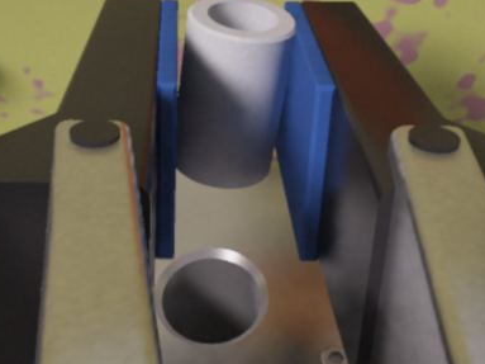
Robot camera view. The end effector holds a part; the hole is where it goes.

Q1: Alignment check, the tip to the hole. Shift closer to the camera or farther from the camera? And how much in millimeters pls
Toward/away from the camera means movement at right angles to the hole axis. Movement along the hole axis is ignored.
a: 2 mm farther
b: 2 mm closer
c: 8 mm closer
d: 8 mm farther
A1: b
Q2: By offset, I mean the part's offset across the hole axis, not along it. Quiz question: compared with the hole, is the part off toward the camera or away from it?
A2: Away from it
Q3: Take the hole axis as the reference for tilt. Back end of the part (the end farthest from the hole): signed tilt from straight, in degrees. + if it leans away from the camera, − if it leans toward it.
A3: 13°
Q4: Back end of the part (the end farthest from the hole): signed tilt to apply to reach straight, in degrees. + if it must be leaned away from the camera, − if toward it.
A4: -13°
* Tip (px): (220, 159)
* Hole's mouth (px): (211, 295)
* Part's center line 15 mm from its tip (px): (234, 68)
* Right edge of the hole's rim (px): (261, 292)
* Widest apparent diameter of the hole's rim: 100 px
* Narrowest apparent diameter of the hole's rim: 85 px
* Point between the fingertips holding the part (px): (227, 74)
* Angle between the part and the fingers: 86 degrees
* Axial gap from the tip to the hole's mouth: 31 mm
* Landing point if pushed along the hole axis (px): (225, 282)
